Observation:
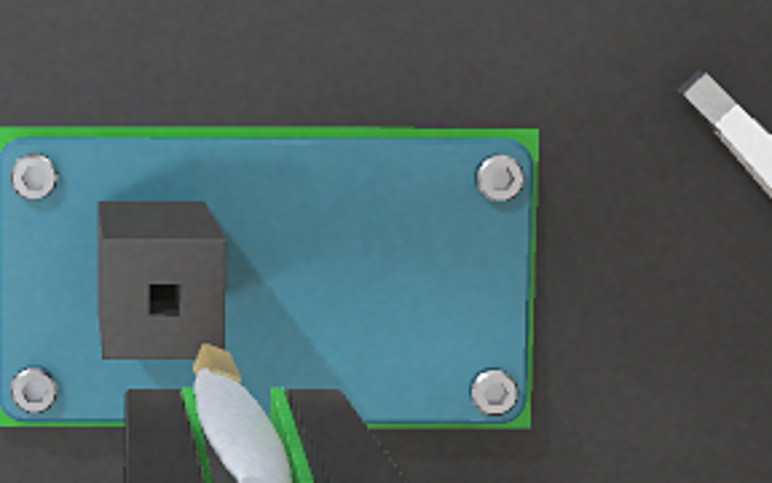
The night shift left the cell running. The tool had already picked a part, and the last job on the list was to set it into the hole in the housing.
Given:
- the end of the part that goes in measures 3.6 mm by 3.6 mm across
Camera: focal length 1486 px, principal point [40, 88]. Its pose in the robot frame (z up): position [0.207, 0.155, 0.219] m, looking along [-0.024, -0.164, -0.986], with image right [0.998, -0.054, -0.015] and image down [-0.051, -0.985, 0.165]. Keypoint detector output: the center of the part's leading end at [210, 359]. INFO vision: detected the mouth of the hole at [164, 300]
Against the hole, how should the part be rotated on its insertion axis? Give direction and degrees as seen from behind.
Anticlockwise 22°
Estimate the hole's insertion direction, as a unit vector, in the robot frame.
[0.00, -0.08, -1.00]
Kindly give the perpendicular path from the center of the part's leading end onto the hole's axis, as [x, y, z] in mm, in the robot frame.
[-5.5, 7.5, -0.6]
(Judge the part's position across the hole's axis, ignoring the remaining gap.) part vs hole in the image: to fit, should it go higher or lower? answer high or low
high
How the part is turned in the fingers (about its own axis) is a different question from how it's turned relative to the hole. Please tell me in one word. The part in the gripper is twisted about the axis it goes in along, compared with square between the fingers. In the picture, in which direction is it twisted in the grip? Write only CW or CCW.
CW
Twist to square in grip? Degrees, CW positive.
-22°
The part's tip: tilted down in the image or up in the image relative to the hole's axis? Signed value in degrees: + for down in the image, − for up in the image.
0
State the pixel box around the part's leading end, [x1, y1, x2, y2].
[192, 341, 229, 377]
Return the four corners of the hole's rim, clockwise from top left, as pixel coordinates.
[148, 284], [180, 284], [180, 316], [148, 315]
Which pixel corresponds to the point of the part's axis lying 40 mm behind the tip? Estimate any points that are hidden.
[255, 468]
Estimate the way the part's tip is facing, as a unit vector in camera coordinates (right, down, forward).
[0.00, -0.09, 1.00]
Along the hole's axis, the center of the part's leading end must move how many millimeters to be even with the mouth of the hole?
Can't tell exactly when looking along the axis: roughly 0 to 19 mm. A side view would settle it.
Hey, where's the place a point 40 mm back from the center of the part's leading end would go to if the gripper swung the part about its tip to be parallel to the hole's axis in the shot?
[249, 465]
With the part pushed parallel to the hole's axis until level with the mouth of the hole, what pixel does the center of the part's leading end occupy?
[209, 355]
